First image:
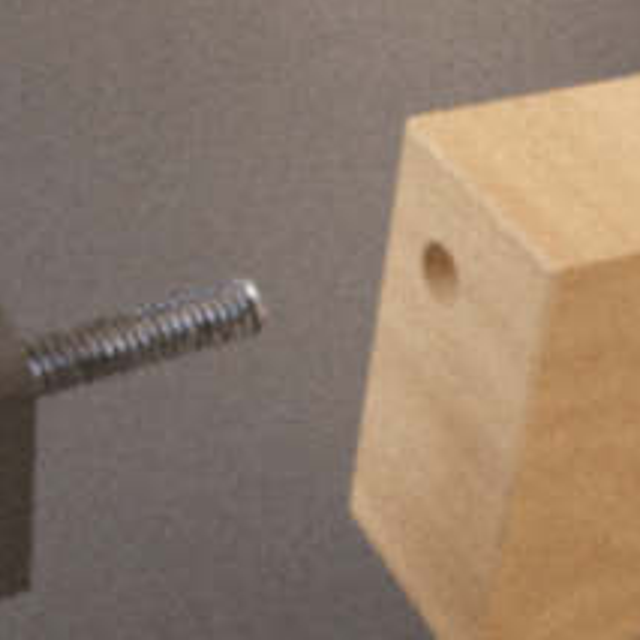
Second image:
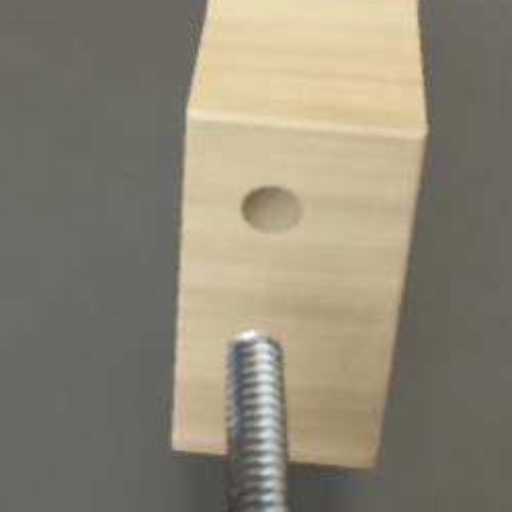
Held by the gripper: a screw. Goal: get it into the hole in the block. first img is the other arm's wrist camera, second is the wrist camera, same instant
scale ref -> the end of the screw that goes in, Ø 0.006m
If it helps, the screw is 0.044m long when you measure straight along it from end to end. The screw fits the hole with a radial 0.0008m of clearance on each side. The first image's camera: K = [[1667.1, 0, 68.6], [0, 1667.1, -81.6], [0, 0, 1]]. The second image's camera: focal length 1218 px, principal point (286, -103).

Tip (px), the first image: (249, 306)
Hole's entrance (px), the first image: (440, 275)
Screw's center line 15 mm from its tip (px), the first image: (122, 343)
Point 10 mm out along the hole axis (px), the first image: (359, 293)
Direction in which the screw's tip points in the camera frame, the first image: [0.90, -0.15, 0.41]
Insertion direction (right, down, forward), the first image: [0.94, -0.12, 0.33]
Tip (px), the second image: (254, 349)
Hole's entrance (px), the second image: (271, 210)
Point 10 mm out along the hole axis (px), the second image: (266, 269)
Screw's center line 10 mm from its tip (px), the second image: (256, 429)
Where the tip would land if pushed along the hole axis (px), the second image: (268, 202)
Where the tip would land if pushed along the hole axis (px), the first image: (439, 264)
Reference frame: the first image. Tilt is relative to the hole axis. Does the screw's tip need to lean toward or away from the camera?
It needs to lean toward the camera.
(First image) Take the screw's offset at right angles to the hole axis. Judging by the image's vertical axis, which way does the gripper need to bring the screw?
Down
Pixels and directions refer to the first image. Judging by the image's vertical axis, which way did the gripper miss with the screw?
Up
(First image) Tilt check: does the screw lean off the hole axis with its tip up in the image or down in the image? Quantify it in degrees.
3° up
